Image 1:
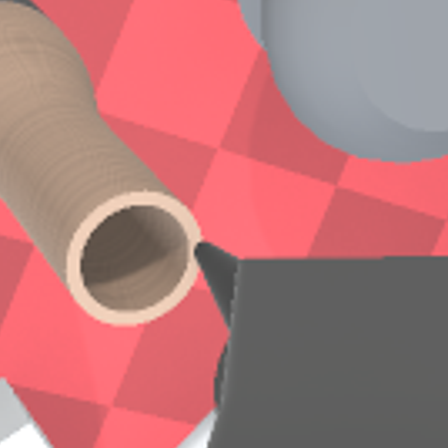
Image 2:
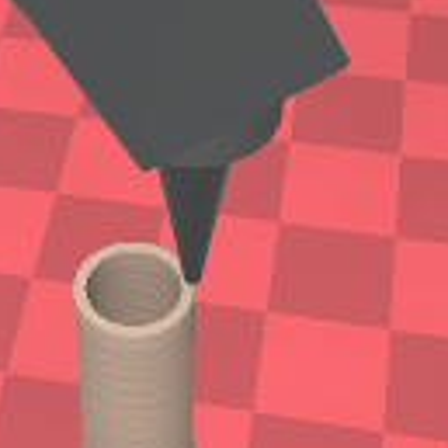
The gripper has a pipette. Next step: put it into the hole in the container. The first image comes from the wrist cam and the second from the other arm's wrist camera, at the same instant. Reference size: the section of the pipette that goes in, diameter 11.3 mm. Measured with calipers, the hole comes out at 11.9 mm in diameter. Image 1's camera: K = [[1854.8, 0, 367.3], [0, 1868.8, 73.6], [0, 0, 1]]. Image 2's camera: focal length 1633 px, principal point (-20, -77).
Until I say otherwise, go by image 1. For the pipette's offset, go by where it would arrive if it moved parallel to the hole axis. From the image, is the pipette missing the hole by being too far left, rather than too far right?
No
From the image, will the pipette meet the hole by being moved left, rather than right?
Yes
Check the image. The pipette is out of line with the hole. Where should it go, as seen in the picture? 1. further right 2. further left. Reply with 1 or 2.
2
